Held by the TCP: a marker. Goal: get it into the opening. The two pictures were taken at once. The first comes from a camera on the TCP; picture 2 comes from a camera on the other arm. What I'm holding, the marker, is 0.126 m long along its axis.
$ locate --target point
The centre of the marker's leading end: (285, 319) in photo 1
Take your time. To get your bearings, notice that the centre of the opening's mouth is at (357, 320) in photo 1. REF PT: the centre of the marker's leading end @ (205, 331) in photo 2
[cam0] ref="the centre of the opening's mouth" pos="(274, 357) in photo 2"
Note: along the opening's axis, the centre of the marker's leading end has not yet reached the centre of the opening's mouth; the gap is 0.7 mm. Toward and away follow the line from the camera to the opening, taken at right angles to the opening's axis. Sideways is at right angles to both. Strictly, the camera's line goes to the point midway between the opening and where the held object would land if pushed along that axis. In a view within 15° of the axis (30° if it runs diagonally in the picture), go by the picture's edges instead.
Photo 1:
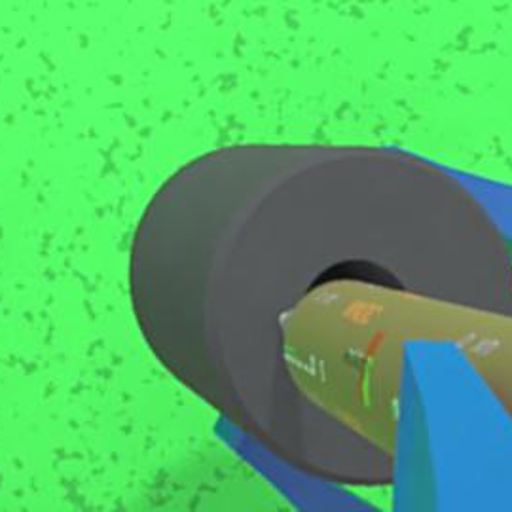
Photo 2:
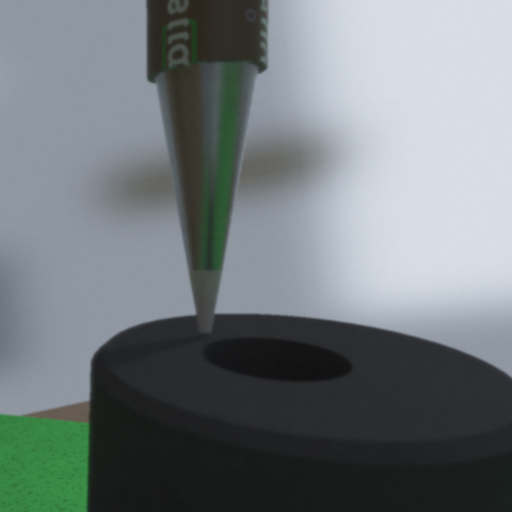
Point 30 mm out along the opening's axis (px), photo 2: (295, 135)
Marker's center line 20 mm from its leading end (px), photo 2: (205, 200)
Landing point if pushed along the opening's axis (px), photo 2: (204, 336)
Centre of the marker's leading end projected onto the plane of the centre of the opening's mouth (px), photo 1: (283, 319)
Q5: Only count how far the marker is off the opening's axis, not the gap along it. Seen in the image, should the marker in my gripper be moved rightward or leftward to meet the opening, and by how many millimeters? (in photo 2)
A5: Rightward, 10 mm
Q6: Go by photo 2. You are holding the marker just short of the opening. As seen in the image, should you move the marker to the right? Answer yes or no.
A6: Yes
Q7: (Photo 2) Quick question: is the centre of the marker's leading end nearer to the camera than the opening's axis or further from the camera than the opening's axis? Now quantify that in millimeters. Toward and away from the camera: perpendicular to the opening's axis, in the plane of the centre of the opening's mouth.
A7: 8 mm further
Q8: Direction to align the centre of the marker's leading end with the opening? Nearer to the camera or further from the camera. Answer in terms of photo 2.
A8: Nearer
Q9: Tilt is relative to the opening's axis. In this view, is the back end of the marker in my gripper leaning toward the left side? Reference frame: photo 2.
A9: Yes
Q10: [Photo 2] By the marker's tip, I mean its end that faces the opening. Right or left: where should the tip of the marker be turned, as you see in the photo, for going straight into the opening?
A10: left
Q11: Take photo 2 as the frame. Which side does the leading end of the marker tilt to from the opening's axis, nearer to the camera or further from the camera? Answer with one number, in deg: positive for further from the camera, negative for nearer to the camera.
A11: -7
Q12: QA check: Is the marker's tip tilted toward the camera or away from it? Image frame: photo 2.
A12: The tip is tilted 7° toward the camera.
